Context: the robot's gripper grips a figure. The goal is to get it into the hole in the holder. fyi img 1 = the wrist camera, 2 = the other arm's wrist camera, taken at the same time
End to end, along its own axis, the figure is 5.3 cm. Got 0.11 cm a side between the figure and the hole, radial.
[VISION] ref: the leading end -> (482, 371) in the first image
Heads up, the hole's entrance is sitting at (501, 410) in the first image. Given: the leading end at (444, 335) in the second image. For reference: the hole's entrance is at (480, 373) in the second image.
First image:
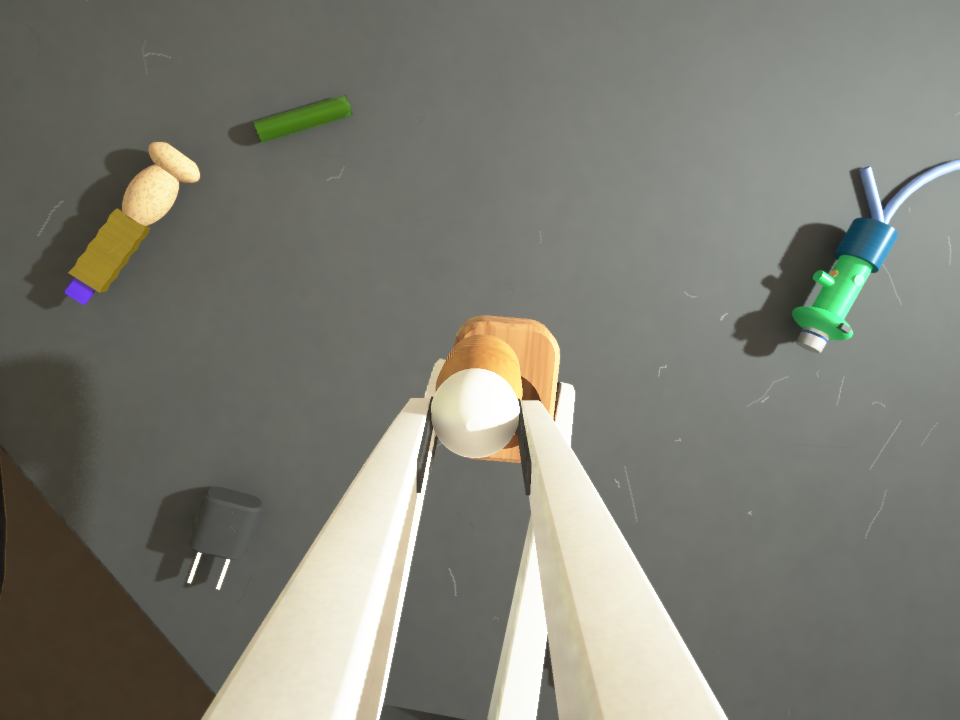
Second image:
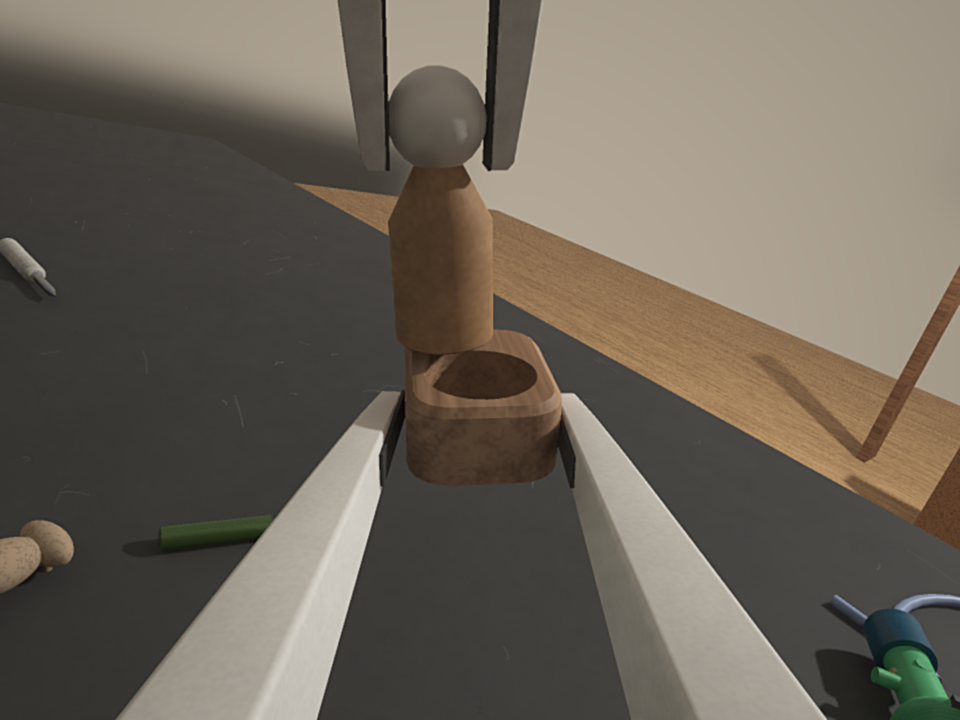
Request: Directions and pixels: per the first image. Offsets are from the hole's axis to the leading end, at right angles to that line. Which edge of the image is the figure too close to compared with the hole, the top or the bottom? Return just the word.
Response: top
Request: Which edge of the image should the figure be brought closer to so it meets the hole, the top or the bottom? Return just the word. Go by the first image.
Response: bottom
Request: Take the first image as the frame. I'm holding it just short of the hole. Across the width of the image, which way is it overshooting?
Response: To the left.
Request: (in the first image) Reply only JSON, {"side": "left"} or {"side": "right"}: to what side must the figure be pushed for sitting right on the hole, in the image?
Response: {"side": "right"}
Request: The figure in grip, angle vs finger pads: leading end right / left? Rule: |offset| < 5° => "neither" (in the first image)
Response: neither
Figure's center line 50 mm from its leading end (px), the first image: (473, 421)
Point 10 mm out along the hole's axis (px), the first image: (503, 420)
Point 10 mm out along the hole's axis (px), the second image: (482, 327)
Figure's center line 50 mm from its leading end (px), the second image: (435, 83)
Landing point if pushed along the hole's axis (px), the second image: (444, 350)
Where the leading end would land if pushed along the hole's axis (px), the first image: (482, 368)
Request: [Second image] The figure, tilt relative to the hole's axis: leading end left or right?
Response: Right
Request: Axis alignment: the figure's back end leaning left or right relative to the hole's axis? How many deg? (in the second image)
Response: Left, 2.2°
